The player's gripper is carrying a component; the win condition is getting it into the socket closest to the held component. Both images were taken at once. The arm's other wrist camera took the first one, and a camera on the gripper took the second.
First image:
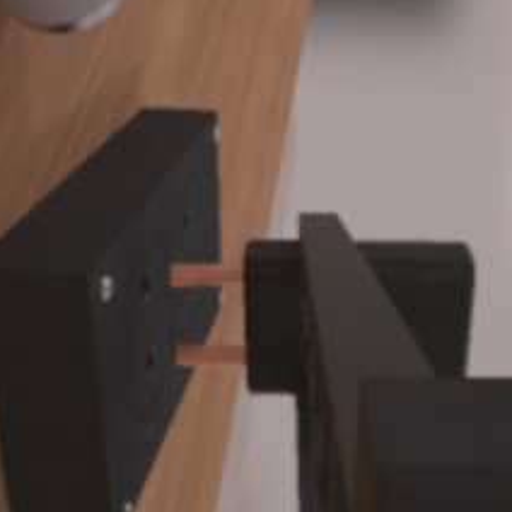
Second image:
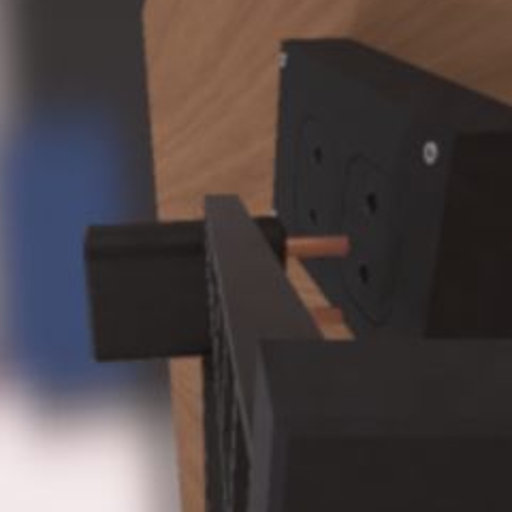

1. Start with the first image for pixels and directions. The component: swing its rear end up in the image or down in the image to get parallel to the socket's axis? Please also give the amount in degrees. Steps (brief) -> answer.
Tip at [172, 315]
50 mm back along its center line: [416, 320]
If it were straight, that would be at [417, 336]
The difference has a component of 16.4 px up in the image
At about 5.02 px/mm, that's 16.4 / 5.02 = 3.3 mm
Its rear end leans asin(3.3 / 50) = 4° that way, so its tip points down in the image
Final answer: down, 4°
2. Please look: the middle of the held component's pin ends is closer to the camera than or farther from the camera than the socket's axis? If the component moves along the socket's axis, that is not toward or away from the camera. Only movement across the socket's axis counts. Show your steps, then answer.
The first image: tip at [172, 315], socket at [149, 325]
The second image: tip at [344, 280], socket at [366, 239]
Let g be the gap along the axis, d the offset away from the first image's camera, and s the offset downward in the first image
s ≈ -2.6 mm
In the first image it looks 4.7 mm out along the axis: 0.96 g + 0.28 d = 4.7
In the second image it looks 9.2 mm across the axis (down is positive): -0.86 d - 0.51 s = 9.2
Solving: g = 7.6 mm, d = -9.2 mm
Final answer: closer
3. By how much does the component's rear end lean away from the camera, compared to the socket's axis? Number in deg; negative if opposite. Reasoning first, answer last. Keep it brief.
If it were straight, the component would be seen about 75° from end-on
It's seen about 80° from end-on
Its rear end leans 80 - 75 = 5° farther from the camera, so its tip points closer to the camera
Final answer: 5
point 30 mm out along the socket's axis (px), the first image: [283, 338]
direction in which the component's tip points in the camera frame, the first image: [-1.00, -0.01, 0.08]
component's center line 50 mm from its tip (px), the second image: [131, 292]
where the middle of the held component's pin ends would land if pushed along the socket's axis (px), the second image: [374, 278]
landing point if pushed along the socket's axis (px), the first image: [138, 312]
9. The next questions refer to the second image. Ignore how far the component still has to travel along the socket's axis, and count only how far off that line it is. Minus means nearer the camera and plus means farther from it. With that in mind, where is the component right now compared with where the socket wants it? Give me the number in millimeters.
-2.1 mm
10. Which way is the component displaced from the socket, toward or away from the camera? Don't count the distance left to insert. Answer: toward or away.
toward
